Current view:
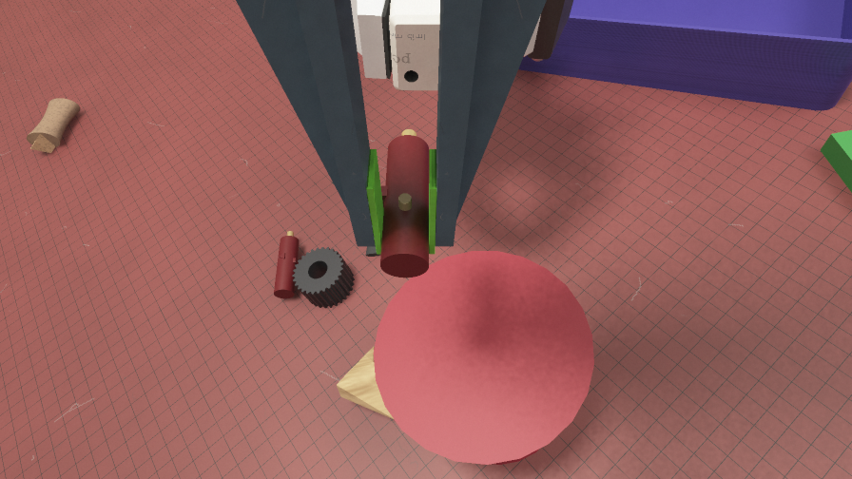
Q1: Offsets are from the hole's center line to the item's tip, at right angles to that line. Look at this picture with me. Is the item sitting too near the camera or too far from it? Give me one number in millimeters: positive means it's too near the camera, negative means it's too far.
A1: +4.0 mm

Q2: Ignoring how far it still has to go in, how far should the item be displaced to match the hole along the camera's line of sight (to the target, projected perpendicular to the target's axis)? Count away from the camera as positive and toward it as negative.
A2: +4.0 mm

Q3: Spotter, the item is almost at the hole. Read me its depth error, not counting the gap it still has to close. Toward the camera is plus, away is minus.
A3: +4.0 mm
